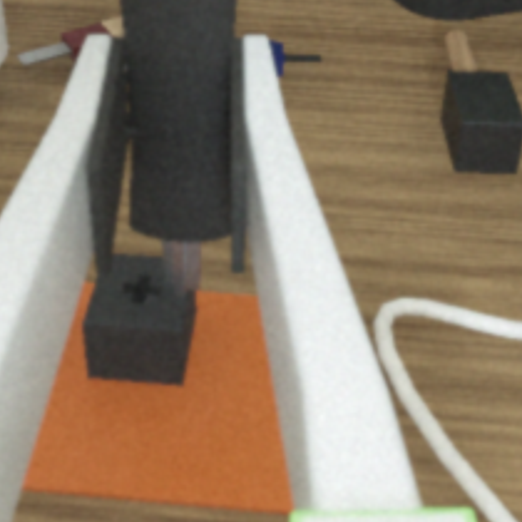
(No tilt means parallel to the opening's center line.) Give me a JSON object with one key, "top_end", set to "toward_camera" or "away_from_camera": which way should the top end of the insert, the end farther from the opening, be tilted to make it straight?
{"top_end": "toward_camera"}

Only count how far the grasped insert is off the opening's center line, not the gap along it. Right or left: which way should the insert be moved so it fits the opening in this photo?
left

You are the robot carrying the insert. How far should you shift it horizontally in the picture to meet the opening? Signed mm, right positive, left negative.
-8.2 mm

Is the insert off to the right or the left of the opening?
It's off to the right.
